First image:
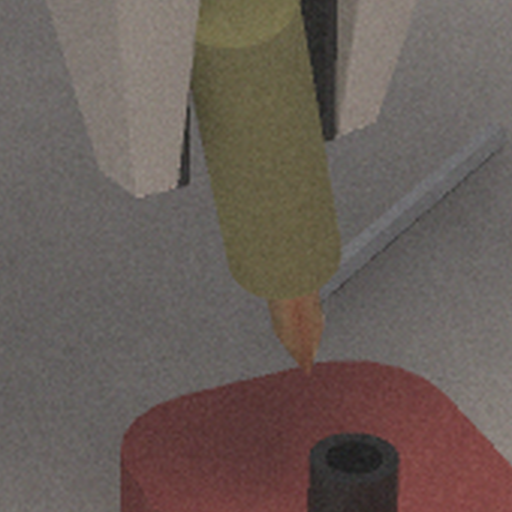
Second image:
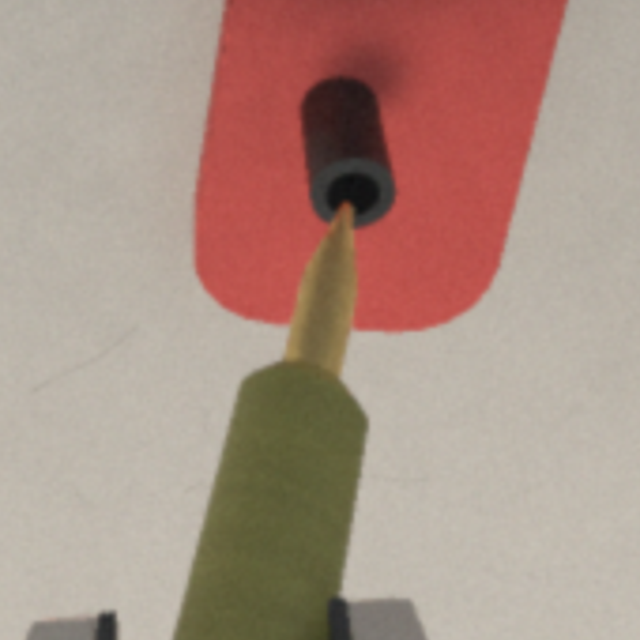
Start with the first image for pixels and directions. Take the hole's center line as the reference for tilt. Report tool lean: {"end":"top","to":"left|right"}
{"end":"top","to":"left"}
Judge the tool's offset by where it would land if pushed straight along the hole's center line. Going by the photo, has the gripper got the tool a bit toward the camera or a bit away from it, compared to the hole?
A bit away from the camera, 4.3 mm.
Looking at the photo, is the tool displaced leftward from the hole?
Yes
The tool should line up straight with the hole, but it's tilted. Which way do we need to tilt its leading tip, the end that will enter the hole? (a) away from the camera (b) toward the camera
b
